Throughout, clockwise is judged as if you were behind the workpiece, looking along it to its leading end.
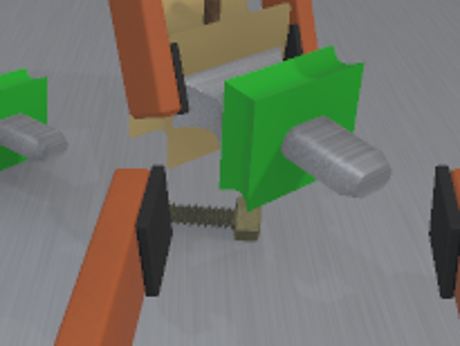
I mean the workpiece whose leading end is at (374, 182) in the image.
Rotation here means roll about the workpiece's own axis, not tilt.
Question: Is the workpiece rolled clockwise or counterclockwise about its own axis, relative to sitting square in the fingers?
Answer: Clockwise
